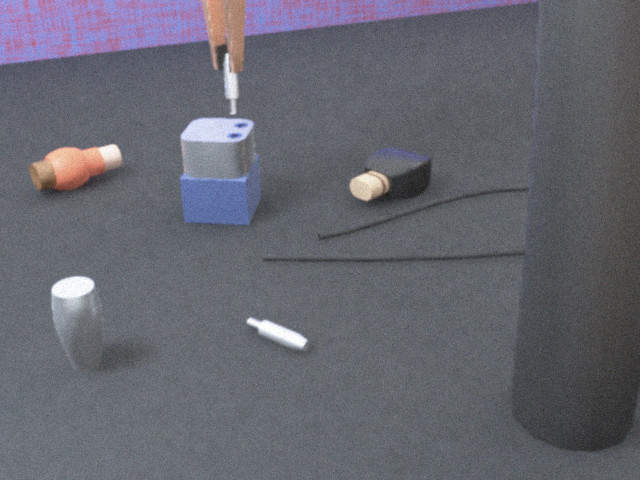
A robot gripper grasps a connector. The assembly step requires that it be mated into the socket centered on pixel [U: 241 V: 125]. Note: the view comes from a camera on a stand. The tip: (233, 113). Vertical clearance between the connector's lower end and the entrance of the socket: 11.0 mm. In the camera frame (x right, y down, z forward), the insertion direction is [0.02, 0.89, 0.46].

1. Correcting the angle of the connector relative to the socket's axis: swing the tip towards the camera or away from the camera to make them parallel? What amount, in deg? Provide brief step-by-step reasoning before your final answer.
If it were straight, the connector would be seen about 71° from end-on
It's seen about 85° from end-on
Its top leans 85 - 71 = 14° away from the camera, so its tip points towards the camera
So: Away, 14°

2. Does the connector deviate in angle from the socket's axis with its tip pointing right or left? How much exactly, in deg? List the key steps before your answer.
Tip at (233, 113)
20 mm back along its center line: (231, 85)
If it were straight, that would be at (231, 86)
The difference has a component of 0.0 px left
At about 1.43 px/mm, that's 0.0 / 1.43 = 0.0 mm
Its top leans asin(0.0 / 20) = 0° that way
So: 0°

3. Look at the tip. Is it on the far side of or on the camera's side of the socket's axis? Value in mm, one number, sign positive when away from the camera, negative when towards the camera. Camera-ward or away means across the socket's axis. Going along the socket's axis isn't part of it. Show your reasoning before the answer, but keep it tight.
Tip at (233, 113), socket at (241, 125)
Gap along the axis ≈ 11.0 mm
Pushed straight in, it lands at (234, 128)
Its miss has a component of 2.8 px towards the camera
Scale that way ≈ 0.48 px/mm
Offset = 2.8 / 0.48 = 5.8 mm
So: -5.8

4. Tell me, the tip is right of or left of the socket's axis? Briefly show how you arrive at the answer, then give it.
Tip at (233, 113), socket at (241, 125)
Gap along the axis ≈ 11.0 mm
Pushed straight in, it lands at (234, 128)
Its miss has a component of 6.9 px left
Scale that way ≈ 1.4 px/mm
Offset = 6.9 / 1.4 = 4.9 mm
So: Left
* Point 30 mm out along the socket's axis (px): (238, 84)
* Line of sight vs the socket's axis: 70°
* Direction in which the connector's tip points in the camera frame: [0.04, 0.97, 0.24]
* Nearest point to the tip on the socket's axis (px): (240, 110)
